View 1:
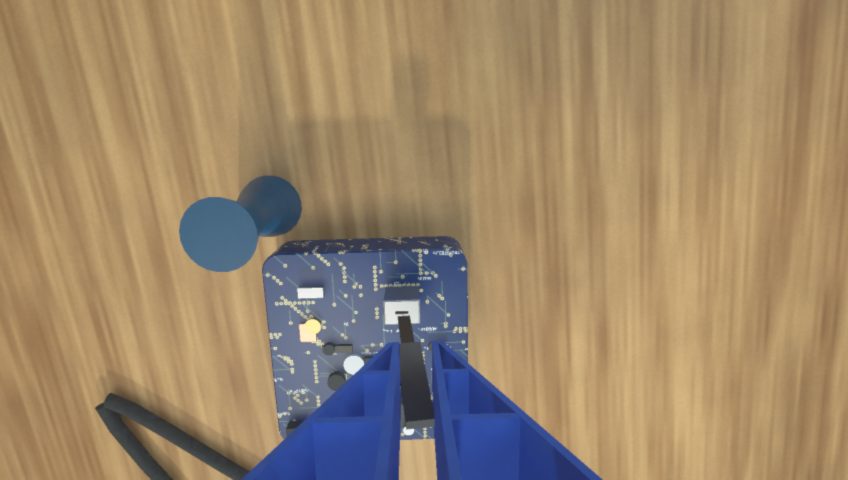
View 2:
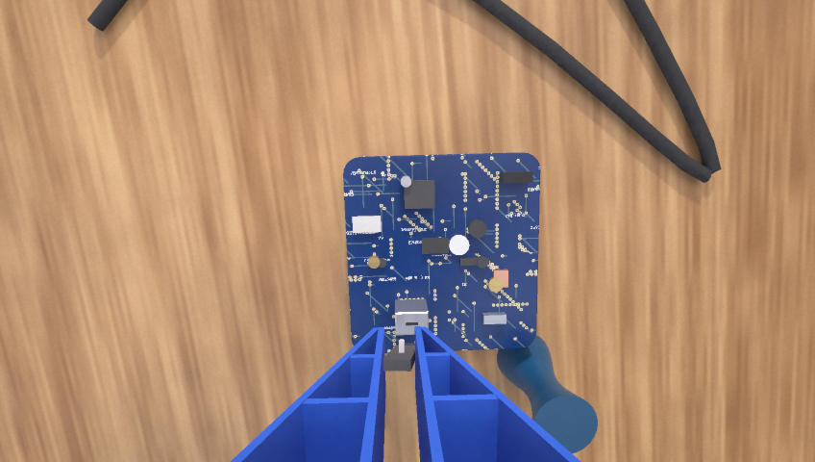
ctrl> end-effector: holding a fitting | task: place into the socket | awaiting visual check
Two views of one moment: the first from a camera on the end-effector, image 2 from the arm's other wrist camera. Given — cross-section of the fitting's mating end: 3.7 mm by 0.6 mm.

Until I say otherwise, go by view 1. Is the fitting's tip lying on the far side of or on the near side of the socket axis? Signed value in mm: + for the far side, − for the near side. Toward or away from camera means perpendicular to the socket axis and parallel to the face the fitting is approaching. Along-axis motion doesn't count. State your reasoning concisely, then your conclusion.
View 1: tip at (403, 316), socket at (401, 312)
View 2: tip at (410, 344), socket at (411, 323)
Let g be the gap along the axis, d the offset away from view 1's camera, and s the offset to the right in view 1
s ≈ 0.6 mm
In view 1 it looks 1.0 mm out along the axis: 0.37 g + 0.93 d = 1.0
In view 2 it looks 6.1 mm out along the axis: 0.37 g - 0.92 d - 0.13 s = 6.1
Solving: g = 9.7 mm, d = -2.8 mm
So: -2.8
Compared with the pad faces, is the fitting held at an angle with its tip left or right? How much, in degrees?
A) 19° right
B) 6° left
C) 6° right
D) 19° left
B
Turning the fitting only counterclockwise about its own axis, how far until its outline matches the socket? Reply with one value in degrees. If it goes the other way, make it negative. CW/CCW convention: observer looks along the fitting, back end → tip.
1
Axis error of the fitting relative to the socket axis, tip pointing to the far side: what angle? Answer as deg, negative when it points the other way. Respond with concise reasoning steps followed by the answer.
Tip at (403, 316)
30 mm back along its center line: (416, 396)
If it were straight, that would be at (401, 366)
The difference has a component of 32.6 px to the far side
At about 3.9 px/mm, that's 32.6 / 3.9 = 8.4 mm
Its back end leans asin(8.4 / 30) = 16° that way, so its tip points to the near side
So: -16
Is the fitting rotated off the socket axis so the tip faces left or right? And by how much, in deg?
left, 7°
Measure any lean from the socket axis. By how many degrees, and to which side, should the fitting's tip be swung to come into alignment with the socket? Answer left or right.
7 degrees, right
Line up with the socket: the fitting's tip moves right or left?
left
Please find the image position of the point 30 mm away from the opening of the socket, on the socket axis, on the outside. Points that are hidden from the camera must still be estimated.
(399, 358)
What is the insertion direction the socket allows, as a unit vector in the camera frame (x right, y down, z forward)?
[-0.02, -0.23, 0.97]
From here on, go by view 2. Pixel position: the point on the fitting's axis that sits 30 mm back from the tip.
(400, 359)
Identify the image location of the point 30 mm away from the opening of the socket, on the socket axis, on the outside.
(415, 365)
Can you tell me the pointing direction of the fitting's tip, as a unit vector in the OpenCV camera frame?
[0.09, 0.12, 0.99]
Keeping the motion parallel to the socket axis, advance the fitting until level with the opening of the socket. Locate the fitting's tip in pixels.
(409, 331)
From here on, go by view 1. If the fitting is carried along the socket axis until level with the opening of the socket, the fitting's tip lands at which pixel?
(404, 304)
